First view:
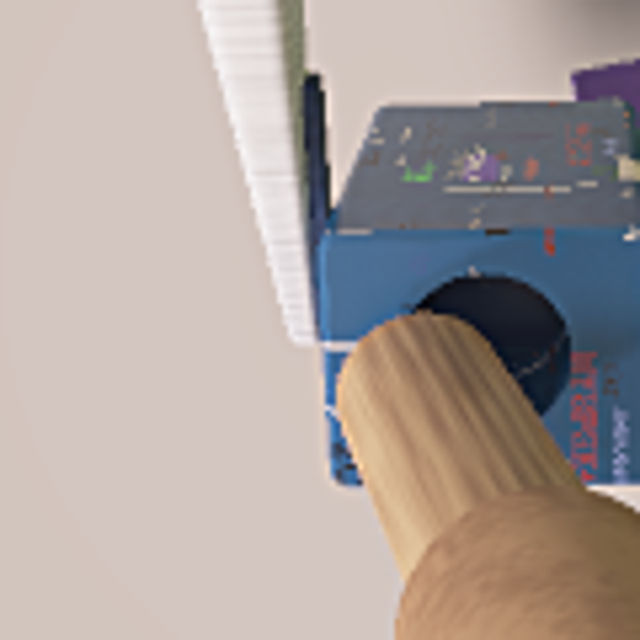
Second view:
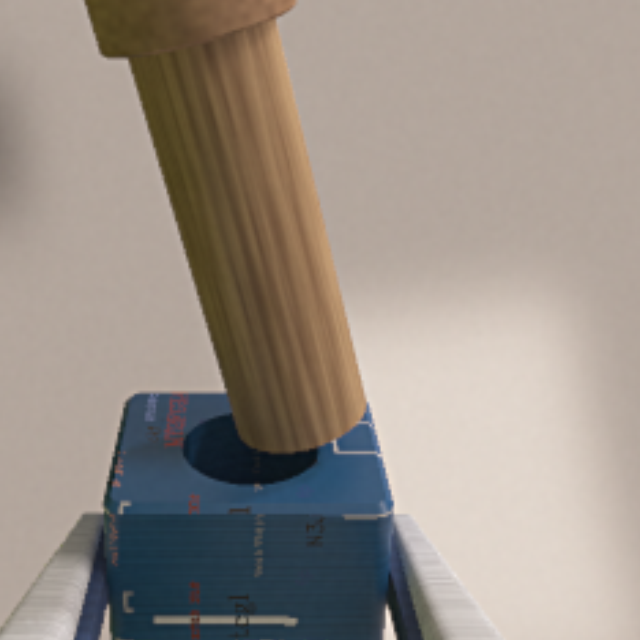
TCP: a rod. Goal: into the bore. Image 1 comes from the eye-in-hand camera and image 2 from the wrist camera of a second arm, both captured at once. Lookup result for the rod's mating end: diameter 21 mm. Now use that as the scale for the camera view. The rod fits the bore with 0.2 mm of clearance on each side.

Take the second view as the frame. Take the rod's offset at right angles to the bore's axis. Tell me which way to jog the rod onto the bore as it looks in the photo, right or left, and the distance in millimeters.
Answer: Left, 8 millimeters

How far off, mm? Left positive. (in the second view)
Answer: -8 mm

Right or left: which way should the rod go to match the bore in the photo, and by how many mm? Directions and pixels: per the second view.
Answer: Left, 8 mm

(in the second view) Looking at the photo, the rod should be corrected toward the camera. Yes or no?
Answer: Yes

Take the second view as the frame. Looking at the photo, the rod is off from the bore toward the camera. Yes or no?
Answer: No

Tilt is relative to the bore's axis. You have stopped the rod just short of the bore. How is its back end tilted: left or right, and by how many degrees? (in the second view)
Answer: Left, 15°

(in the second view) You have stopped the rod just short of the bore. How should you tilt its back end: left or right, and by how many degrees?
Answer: Right, 15°
